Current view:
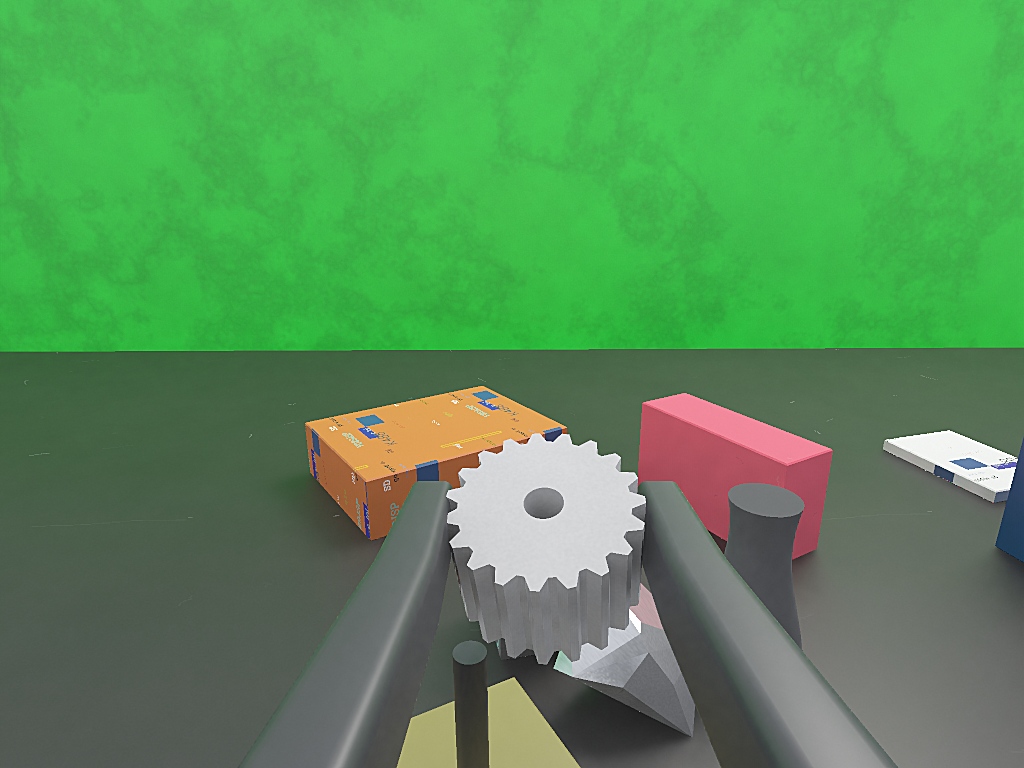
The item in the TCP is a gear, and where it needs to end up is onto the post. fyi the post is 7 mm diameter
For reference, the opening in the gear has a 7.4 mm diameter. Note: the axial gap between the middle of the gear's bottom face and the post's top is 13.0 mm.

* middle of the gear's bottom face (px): (549, 578)
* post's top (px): (469, 652)
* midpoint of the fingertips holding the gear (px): (544, 514)
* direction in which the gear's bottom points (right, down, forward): [0.08, 0.77, 0.64]
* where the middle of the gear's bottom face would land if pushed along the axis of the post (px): (549, 630)
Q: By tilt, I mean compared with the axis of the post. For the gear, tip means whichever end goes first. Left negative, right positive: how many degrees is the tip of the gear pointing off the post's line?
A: 4.8°
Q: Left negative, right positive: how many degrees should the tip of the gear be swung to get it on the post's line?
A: -4.8°
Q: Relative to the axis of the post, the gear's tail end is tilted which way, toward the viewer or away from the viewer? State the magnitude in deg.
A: 21.2° toward
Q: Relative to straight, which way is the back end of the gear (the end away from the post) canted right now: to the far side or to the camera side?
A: Camera side
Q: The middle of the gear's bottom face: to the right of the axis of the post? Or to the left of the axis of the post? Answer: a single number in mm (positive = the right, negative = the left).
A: 16.5
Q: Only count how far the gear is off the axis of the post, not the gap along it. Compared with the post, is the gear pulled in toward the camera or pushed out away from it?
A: Pushed out
